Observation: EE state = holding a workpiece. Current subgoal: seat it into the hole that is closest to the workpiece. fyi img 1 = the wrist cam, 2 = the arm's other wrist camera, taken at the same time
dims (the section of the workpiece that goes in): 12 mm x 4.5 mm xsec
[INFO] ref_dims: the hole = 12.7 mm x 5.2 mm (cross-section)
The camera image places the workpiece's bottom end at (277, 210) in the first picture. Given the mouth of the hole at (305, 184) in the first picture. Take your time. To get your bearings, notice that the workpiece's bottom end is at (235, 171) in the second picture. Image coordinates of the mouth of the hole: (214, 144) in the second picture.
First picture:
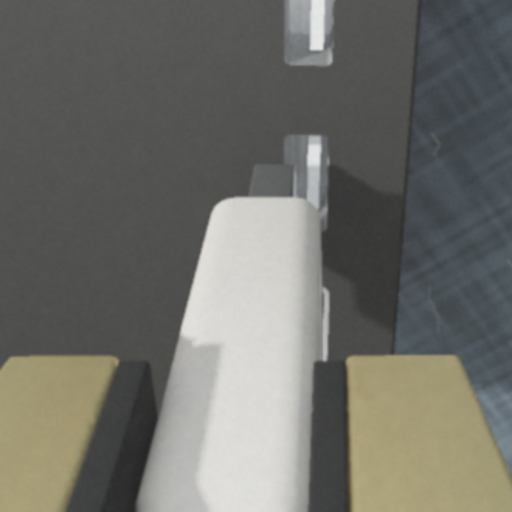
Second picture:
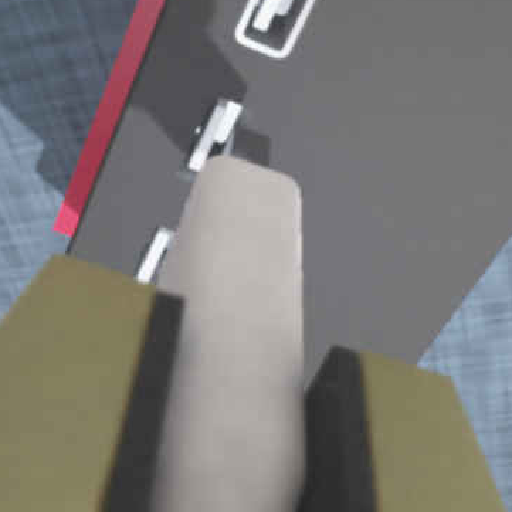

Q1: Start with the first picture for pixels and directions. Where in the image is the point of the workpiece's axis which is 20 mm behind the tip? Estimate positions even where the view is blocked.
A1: (263, 325)
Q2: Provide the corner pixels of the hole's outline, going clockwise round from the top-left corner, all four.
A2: (283, 134), (329, 135), (326, 232), (283, 231)
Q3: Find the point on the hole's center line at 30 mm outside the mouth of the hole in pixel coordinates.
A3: (296, 349)
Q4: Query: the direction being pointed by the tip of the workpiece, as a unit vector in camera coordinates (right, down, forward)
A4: [0.02, -0.44, 0.90]
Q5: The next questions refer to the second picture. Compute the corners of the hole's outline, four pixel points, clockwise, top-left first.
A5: (213, 95), (253, 111), (214, 191), (176, 176)
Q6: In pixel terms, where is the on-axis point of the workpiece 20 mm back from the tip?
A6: (221, 281)
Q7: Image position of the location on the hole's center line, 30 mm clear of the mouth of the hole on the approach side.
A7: (178, 317)
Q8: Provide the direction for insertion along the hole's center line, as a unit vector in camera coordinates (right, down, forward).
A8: [0.04, -0.47, 0.88]
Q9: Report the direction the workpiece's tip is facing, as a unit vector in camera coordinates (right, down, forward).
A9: [0.02, -0.44, 0.90]
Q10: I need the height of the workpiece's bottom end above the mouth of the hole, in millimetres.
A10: 5.1
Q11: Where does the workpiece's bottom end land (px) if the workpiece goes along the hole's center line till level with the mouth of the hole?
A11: (238, 149)
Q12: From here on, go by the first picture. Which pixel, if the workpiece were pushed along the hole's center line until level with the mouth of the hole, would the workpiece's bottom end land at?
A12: (279, 189)
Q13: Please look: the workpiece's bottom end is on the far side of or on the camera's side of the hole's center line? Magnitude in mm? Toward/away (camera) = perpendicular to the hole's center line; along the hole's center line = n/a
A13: 0.9 mm to the far side
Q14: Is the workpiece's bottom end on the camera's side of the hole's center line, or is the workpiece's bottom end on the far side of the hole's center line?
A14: far side
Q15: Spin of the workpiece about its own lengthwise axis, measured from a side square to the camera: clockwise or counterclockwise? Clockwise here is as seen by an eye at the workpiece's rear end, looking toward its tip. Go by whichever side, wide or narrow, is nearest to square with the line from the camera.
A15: counterclockwise
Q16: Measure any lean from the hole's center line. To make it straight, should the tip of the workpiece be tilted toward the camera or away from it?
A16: The tip should be tilted 2° away from the camera.
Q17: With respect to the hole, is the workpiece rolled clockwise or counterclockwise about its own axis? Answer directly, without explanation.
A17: counterclockwise
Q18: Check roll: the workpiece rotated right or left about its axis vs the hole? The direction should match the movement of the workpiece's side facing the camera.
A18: left
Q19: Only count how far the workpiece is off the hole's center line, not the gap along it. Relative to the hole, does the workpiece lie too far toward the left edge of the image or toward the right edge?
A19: It lies too far toward the left edge.
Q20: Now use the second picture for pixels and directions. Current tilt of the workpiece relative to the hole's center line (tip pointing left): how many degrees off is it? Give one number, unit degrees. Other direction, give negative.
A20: 1
